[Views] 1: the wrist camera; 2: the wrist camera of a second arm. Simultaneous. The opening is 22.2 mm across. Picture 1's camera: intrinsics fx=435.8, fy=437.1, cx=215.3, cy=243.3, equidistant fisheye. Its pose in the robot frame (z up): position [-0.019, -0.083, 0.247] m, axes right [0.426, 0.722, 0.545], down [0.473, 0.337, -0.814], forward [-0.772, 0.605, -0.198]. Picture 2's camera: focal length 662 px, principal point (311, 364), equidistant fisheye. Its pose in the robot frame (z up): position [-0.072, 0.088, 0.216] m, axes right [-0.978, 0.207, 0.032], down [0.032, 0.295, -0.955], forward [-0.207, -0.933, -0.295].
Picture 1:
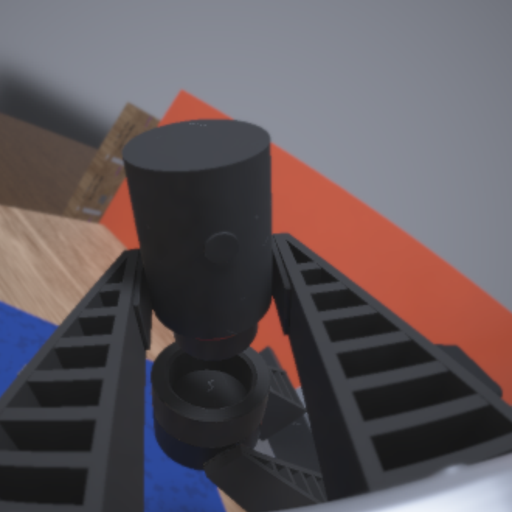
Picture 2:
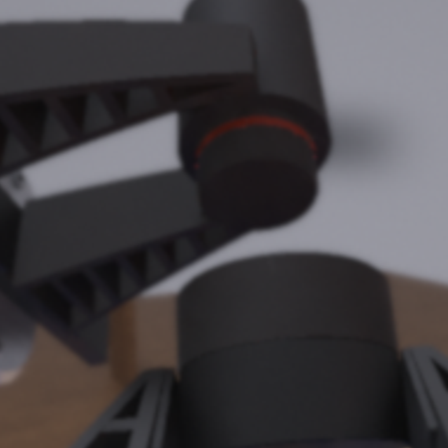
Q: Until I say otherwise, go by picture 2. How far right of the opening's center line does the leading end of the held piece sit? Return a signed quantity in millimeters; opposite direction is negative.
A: -2.6
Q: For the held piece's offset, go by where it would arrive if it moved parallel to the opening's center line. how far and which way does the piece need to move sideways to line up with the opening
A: 2.6 mm right
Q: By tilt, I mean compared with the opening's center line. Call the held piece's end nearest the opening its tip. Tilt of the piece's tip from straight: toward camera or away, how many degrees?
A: Toward, 8.4°
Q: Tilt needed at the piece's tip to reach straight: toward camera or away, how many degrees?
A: Away, 8.4°
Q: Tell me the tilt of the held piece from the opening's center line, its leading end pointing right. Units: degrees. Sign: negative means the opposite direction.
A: 1.1
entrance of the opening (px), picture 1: (211, 373)
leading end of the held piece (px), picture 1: (215, 330)
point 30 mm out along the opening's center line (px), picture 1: (218, 277)
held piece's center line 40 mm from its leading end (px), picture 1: (198, 167)
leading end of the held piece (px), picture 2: (258, 197)
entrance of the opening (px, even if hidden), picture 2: (283, 296)
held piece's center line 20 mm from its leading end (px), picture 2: (251, 110)
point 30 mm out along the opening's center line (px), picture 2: (270, 129)
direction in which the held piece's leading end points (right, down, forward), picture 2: [0.11, 0.91, -0.40]
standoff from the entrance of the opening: 17.1 mm
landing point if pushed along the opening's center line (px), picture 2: (265, 298)
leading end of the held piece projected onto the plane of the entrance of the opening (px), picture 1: (211, 380)
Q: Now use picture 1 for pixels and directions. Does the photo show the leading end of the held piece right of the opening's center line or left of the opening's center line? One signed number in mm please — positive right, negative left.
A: 0.3
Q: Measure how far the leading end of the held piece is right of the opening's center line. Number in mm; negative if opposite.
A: 0.3
